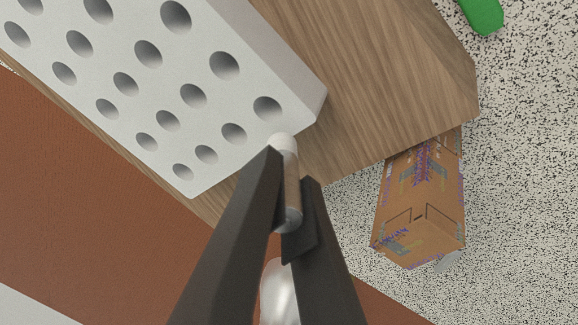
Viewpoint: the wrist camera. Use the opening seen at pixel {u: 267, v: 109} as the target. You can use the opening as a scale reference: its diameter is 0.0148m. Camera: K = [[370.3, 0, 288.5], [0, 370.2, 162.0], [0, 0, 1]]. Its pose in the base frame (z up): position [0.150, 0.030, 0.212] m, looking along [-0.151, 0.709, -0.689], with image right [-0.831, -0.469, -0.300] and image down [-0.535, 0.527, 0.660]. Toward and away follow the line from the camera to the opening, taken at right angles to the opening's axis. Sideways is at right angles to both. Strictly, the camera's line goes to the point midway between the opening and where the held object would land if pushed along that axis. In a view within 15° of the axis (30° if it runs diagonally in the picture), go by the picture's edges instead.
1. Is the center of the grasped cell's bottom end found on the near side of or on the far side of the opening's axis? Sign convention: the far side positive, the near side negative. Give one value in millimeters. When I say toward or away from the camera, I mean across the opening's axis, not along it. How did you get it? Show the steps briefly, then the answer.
Tip at (281, 144), opening at (267, 109)
Gap along the axis ≈ 7.1 mm
Pushed straight in, it lands at (286, 135)
Its miss has a component of 13.4 px to the far side
Scale that way ≈ 1.55 px/mm
Offset = 13.4 / 1.55 = 8.6 mm
Answer: +8.6
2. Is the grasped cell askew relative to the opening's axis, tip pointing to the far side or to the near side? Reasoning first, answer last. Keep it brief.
Tip at (281, 144)
10 mm back along its center line: (282, 156)
If it were straight, that would be at (274, 158)
The difference has a component of 3.5 px to the near side
At about 1.51 px/mm, that's 3.5 / 1.51 = 2.3 mm
Its back end leans asin(2.3 / 10) = 13° that way, so its tip points to the far side
Answer: Far side
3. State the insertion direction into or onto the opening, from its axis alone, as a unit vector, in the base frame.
[0.00, 0.00, -1.00]
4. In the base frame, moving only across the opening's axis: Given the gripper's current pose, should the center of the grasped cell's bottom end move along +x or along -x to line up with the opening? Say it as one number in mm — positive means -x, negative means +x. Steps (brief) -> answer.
Move right ≈ -13.7 mm, along [-0.99, -0.10, 0.00]
Move to the far side ≈ -8.6 mm, along [-0.10, 0.99, 0.00]
x: -13.7 × -0.99 + -8.6 × -0.1 = 14.4 mm
Answer: -14.4
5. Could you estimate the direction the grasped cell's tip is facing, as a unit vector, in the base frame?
[0.23, 0.26, -0.94]
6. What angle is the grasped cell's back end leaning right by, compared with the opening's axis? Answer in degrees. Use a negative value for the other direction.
+15
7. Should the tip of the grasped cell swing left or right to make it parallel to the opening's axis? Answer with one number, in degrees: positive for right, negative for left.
+15
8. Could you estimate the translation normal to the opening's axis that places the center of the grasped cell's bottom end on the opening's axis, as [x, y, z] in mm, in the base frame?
[14.5, -7.2, 0.0]
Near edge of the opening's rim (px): (273, 98)
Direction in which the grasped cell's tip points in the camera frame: [-0.03, -0.61, 0.79]
